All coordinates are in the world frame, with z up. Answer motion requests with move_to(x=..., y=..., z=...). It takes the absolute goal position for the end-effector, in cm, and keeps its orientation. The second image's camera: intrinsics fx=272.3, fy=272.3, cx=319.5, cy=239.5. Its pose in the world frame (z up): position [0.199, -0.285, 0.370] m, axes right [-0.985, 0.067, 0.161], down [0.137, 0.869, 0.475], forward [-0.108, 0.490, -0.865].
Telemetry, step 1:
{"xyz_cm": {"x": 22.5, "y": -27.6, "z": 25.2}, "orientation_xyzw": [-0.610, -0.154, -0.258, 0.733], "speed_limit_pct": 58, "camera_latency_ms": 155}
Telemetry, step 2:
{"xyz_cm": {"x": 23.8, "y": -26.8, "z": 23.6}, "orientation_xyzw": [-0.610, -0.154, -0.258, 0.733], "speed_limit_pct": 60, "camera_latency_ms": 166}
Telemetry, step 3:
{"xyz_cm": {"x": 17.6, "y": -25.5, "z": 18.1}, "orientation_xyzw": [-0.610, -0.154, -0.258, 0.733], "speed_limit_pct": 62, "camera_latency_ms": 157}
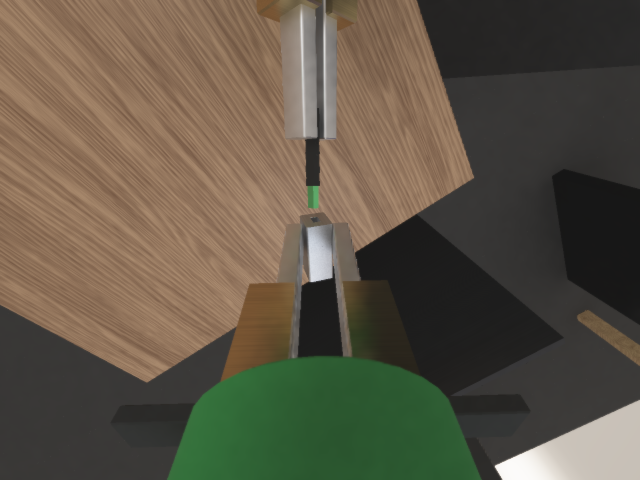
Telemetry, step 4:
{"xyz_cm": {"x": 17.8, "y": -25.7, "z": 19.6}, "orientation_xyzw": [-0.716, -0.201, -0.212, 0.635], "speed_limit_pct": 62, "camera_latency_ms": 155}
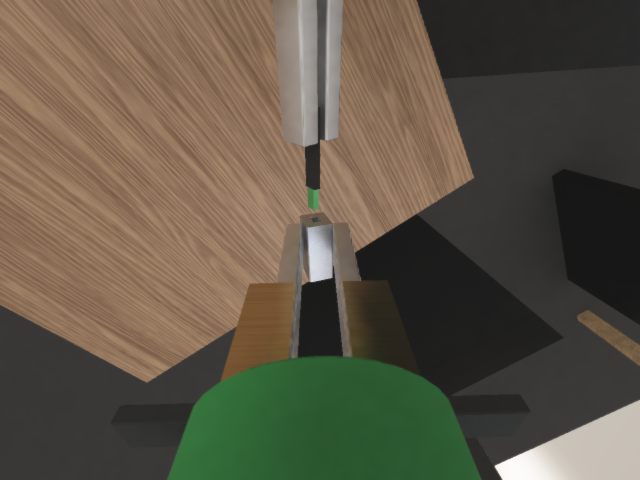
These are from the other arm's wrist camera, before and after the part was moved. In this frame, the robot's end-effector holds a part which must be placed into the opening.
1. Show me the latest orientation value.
[-0.716, -0.201, -0.212, 0.635]

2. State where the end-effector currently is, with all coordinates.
{"x": 17.8, "y": -25.7, "z": 19.6}

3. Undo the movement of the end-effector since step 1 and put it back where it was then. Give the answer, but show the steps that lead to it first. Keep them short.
Now at {"x": 17.8, "y": -25.7, "z": 19.6}
Move by {"x": 4.7, "y": -1.9, "z": 5.6}
x: 17.8 + 4.7 = 22.5
y: -25.7 - 1.9 = -27.6
z: 19.6 + 5.6 = 25.2
=> move_to(x=22.5, y=-27.6, z=25.2)
